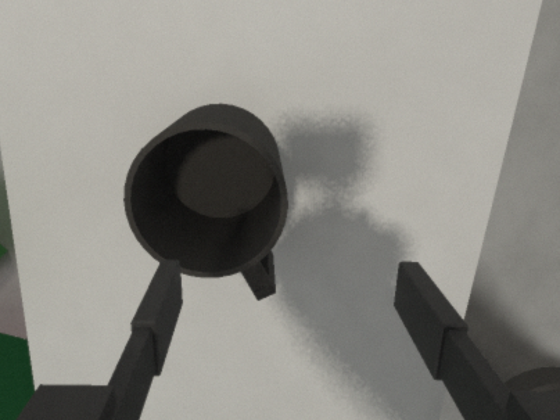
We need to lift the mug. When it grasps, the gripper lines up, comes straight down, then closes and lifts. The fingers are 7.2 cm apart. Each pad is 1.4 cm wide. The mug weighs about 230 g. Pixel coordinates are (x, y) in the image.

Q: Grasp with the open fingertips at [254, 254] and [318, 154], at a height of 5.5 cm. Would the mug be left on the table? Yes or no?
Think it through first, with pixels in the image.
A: Way in: a finger hits the mug at [241, 264].
Answer: Yes
